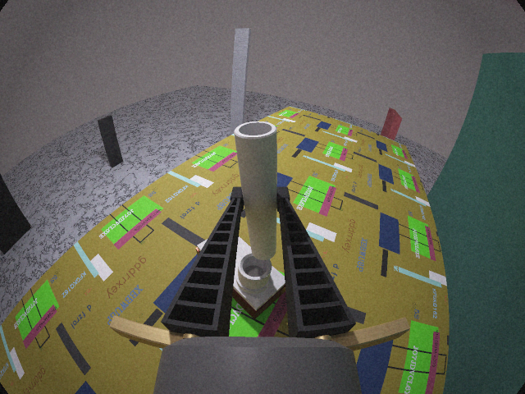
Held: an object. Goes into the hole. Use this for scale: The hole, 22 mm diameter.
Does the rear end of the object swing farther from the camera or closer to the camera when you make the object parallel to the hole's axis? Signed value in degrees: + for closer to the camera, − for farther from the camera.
-4
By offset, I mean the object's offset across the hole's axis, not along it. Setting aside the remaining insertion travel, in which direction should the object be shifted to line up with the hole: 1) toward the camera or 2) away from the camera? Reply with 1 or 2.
1
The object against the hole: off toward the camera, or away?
away
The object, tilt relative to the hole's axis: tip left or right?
Right
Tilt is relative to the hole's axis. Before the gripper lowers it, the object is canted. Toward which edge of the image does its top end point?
Left
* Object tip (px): (263, 249)
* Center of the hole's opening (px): (254, 265)
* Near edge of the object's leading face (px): (262, 260)
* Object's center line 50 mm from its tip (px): (261, 210)
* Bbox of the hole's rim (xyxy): [242, 254, 267, 276]
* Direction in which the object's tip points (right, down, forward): [0.04, 0.73, 0.68]
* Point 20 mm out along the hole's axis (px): (256, 252)
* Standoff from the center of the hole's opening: 10.7 mm
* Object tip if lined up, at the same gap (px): (255, 258)
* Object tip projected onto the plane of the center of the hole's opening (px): (262, 256)
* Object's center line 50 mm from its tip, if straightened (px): (270, 208)
